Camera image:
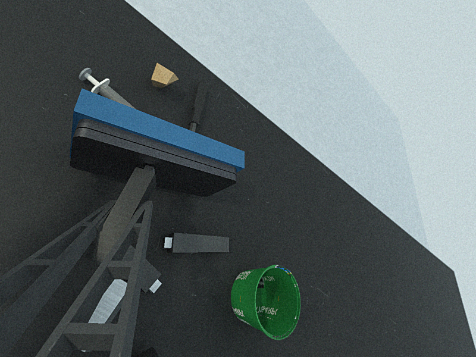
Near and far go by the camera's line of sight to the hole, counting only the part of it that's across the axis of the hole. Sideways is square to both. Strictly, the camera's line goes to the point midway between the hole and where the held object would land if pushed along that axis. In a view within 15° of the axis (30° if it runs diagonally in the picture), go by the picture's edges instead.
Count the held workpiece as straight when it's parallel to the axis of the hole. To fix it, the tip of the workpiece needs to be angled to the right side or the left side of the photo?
It needs to be angled to the left side.

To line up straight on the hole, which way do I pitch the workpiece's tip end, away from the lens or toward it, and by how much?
Toward the lens, 7°

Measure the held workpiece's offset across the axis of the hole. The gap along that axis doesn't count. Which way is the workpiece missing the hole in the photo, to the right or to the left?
It's missing it to the right.

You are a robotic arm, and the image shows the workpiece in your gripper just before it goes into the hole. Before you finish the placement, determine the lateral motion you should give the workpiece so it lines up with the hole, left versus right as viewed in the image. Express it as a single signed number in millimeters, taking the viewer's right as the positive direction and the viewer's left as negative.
-3 mm

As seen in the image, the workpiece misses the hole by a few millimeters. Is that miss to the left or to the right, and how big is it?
To the right, 3 mm
